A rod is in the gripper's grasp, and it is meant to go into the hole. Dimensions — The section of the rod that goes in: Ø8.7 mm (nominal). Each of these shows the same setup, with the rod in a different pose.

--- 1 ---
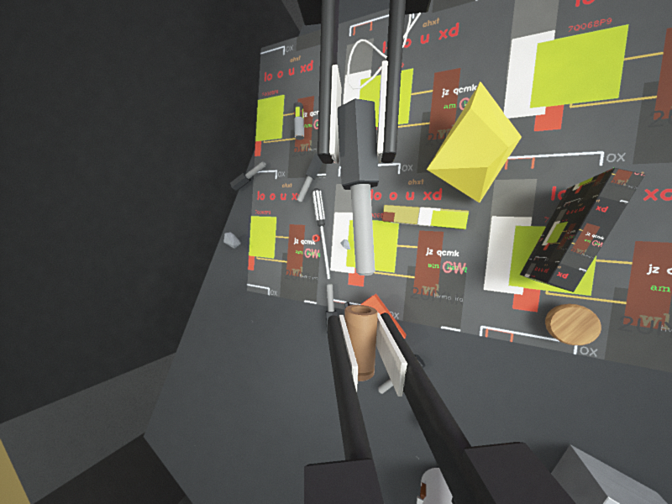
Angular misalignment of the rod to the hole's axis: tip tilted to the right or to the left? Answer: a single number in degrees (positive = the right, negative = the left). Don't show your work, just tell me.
6
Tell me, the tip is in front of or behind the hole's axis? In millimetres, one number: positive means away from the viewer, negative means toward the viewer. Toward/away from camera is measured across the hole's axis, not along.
-3.6
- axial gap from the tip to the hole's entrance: 17.8 mm

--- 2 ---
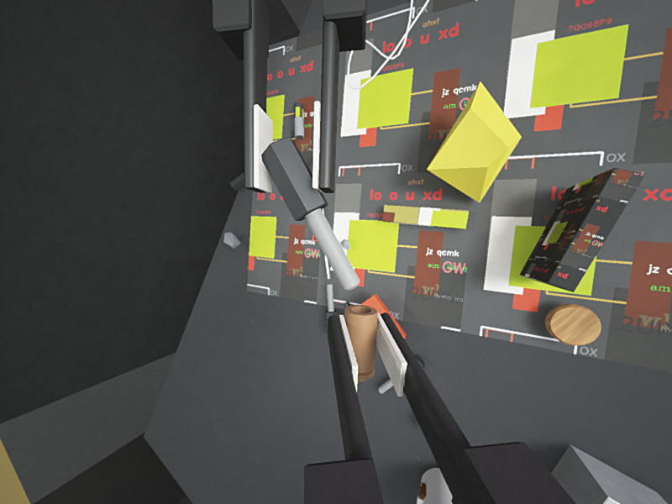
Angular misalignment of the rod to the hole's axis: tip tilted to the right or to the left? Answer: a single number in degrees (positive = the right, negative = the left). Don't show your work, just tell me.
31
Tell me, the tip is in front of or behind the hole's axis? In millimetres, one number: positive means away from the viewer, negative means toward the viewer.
-0.7
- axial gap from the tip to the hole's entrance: 10.9 mm

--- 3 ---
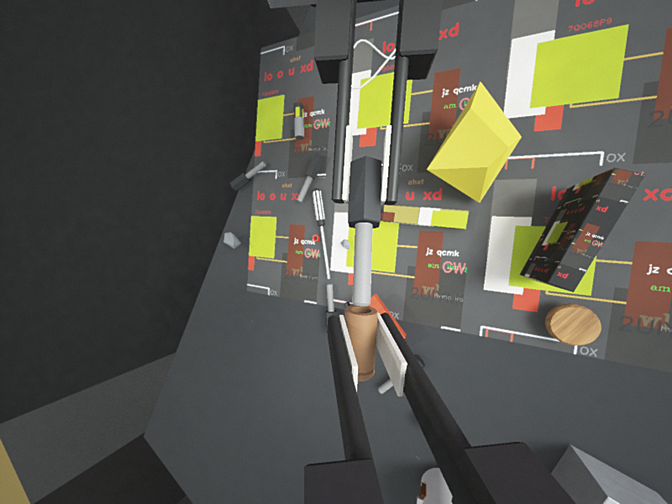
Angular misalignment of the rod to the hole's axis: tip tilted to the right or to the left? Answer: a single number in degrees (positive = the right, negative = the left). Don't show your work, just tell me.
1
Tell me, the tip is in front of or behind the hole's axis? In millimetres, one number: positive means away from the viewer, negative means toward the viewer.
-1.8
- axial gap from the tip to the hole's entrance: 2.5 mm

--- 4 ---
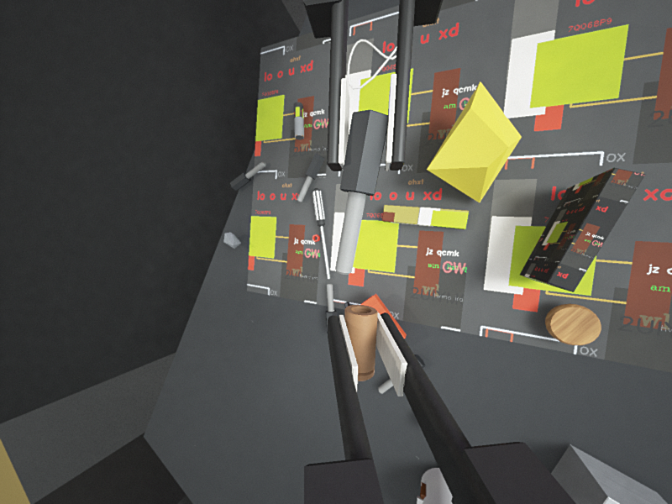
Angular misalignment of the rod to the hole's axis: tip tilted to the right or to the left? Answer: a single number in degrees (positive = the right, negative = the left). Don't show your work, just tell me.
-8
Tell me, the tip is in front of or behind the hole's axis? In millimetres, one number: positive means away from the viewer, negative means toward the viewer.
7.5
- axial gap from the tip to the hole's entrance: 16.0 mm

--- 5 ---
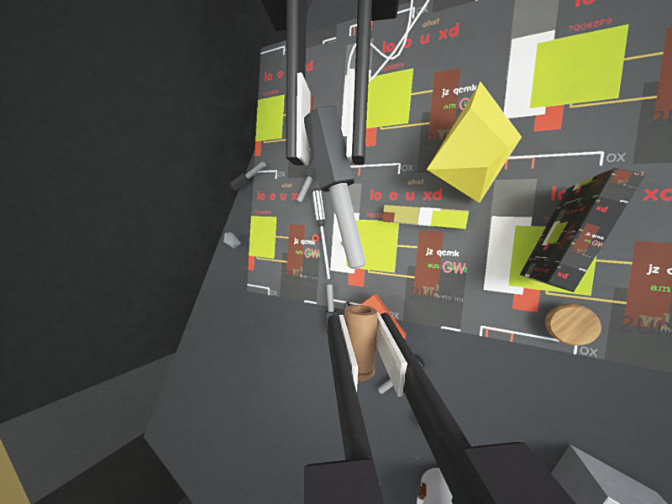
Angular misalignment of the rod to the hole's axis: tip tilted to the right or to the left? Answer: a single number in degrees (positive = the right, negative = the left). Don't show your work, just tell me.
16
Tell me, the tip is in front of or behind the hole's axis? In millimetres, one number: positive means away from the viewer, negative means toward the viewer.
1.8
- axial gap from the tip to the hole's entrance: 19.9 mm

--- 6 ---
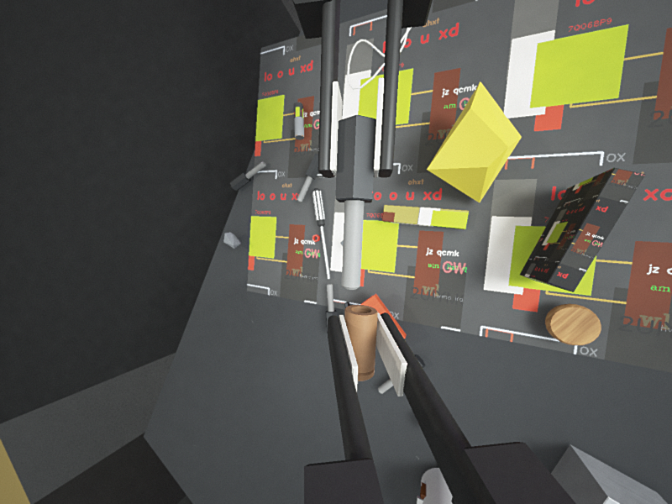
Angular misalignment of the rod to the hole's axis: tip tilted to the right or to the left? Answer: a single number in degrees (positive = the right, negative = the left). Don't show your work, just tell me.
0
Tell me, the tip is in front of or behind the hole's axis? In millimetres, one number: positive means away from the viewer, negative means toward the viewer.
-2.7
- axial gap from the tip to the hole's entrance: 10.9 mm

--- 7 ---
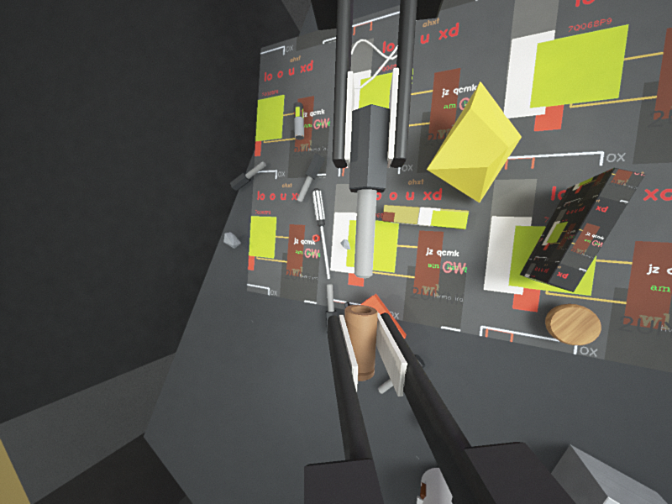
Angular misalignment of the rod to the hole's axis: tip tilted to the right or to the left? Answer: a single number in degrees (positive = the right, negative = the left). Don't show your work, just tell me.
0
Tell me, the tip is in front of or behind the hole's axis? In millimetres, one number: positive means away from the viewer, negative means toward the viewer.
0.0
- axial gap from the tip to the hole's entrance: 15.9 mm

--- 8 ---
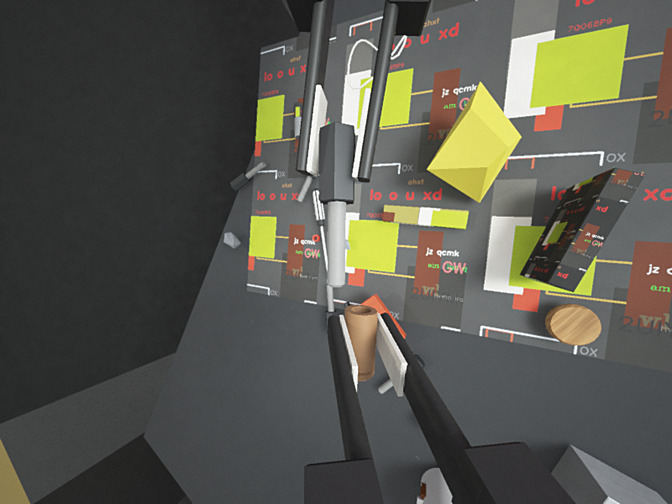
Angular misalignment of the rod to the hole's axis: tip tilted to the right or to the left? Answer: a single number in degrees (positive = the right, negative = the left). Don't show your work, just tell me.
2
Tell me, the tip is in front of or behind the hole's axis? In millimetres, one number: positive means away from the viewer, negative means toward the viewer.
0.5
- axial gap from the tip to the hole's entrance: 10.7 mm
